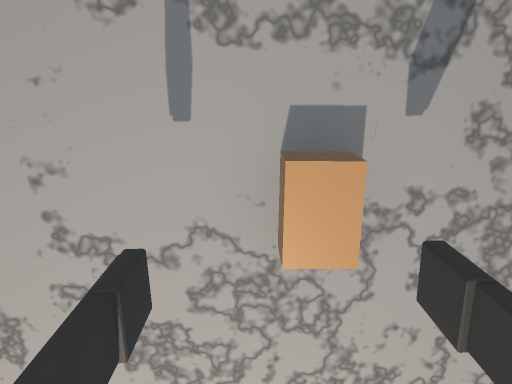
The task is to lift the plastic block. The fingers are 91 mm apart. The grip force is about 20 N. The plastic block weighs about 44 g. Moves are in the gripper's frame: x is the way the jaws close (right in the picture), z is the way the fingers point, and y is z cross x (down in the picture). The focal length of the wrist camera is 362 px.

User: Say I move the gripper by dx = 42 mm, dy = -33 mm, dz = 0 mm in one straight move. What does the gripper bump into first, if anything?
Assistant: Nothing
